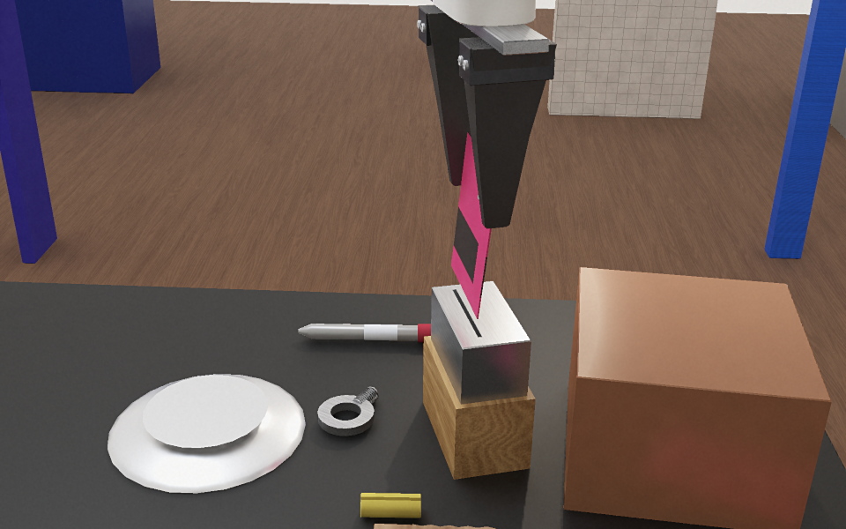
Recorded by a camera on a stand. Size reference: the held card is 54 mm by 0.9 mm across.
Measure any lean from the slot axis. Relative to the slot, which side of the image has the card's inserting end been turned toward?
Left

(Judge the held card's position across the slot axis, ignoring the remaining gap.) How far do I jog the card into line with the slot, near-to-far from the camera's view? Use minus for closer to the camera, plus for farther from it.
+2.1 mm

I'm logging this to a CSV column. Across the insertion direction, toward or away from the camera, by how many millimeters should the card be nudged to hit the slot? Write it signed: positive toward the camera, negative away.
-2.1

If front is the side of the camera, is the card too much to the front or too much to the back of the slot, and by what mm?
Too much to the front, 2.1 mm.

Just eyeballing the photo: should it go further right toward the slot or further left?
It should go further right.

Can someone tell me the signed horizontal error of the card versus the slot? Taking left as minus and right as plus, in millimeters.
-1.9 mm

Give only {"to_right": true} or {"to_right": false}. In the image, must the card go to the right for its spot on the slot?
{"to_right": true}

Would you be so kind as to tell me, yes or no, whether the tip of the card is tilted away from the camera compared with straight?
Yes

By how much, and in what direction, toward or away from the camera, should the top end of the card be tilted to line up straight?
5° away from the camera

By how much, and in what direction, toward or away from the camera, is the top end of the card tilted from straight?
5° toward the camera
